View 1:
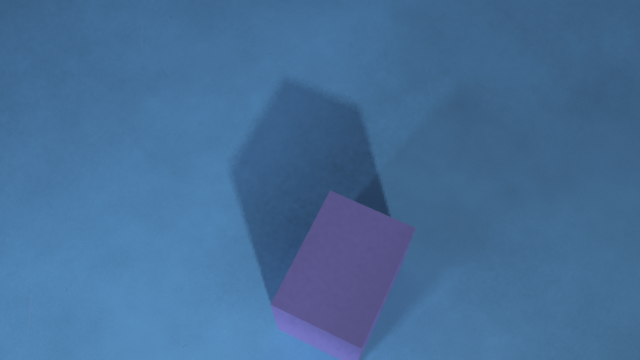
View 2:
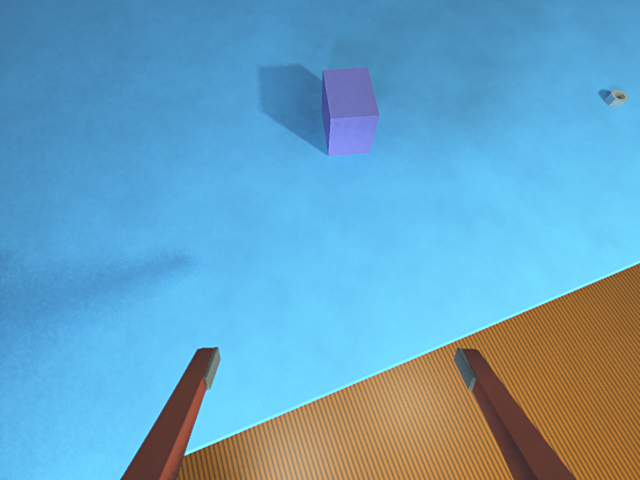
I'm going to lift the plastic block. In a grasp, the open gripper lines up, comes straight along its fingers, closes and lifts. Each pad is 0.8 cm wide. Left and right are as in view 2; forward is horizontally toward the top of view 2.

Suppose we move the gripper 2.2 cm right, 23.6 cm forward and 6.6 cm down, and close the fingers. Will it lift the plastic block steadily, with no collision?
Yes

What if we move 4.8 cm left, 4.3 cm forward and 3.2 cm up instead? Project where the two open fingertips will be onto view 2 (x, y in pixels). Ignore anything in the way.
(83, 229) and (348, 231)

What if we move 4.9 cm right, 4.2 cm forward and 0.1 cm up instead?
(332, 260) and (541, 261)

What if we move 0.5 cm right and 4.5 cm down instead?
(251, 355) and (429, 356)

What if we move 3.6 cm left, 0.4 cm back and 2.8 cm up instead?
(85, 363) and (388, 364)

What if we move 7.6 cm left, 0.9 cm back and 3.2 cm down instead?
(85, 373) and (284, 373)

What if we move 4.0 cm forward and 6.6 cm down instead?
(255, 294) and (403, 295)

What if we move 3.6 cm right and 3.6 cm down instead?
(306, 355) and (491, 355)
